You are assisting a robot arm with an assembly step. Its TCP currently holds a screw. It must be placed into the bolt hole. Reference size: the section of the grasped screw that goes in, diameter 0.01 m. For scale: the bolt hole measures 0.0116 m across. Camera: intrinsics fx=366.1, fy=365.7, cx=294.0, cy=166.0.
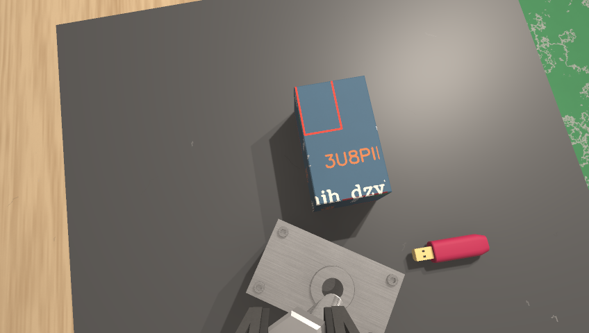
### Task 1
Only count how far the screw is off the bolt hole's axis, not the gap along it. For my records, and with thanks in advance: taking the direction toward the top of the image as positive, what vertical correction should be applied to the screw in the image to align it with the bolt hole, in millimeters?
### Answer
+3.0 mm
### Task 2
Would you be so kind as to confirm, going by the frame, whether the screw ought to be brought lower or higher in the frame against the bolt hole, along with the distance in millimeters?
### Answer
Higher, 3.0 mm
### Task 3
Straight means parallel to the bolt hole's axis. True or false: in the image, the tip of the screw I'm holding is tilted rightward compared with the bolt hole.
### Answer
True
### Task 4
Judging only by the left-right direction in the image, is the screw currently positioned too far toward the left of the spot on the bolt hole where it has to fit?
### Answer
Yes
